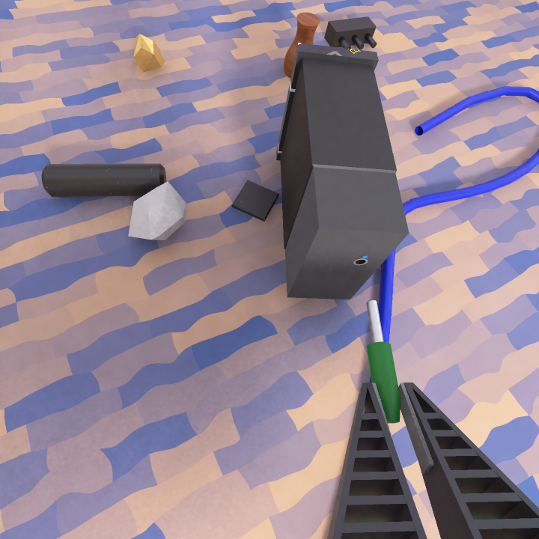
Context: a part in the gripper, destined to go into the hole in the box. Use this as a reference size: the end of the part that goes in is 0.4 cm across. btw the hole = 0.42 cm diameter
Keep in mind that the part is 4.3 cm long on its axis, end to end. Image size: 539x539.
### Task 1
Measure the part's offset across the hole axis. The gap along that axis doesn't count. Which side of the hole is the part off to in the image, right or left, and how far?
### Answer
Right, 2 mm
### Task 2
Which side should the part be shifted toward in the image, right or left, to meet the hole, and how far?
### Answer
Left, 2 mm
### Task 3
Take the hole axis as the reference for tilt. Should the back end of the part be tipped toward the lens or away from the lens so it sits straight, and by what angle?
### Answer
Away from the lens, 6°
